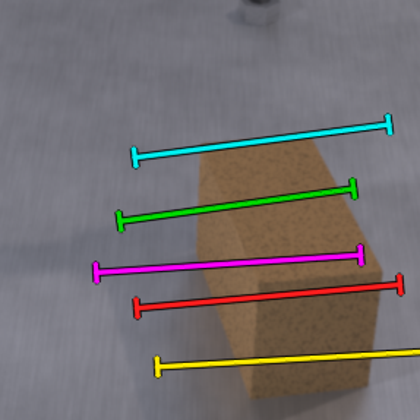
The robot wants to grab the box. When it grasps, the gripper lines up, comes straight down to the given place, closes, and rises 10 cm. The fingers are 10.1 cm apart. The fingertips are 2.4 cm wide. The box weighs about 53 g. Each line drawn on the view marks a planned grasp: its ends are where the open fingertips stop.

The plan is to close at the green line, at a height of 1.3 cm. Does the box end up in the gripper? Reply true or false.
false
